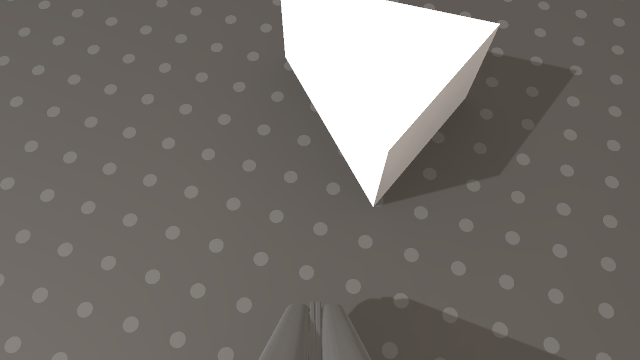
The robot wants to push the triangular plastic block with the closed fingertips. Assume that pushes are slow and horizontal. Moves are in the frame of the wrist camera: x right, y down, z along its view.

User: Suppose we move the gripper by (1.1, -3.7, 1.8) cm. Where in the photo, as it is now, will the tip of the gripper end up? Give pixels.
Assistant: (362, 141)

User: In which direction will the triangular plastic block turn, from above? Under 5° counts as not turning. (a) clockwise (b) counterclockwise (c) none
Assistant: b
